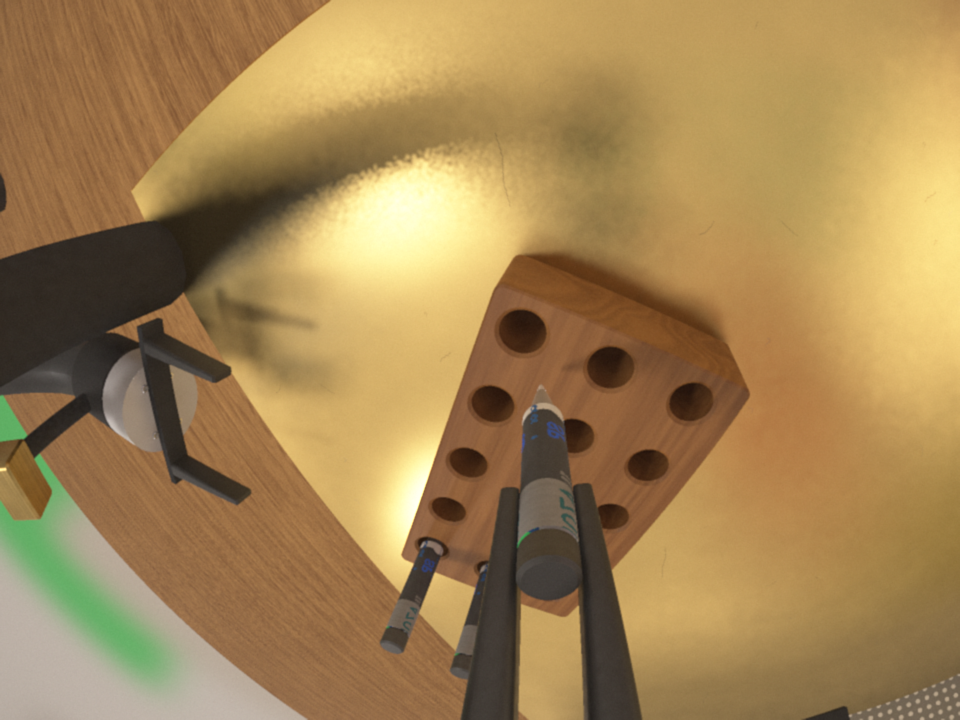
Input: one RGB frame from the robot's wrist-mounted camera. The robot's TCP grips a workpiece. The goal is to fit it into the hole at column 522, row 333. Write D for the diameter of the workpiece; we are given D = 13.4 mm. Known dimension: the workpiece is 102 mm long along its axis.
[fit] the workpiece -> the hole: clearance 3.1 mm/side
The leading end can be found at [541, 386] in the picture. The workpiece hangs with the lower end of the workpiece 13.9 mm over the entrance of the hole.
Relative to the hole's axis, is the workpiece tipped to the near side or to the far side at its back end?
Near side
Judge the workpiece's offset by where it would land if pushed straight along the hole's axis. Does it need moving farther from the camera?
No.
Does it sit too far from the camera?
Yes.
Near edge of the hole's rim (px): [527, 312]
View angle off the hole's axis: 27°
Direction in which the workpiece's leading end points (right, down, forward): [0.09, -0.34, 0.93]
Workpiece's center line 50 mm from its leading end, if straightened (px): [519, 472]
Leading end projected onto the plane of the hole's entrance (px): [545, 368]
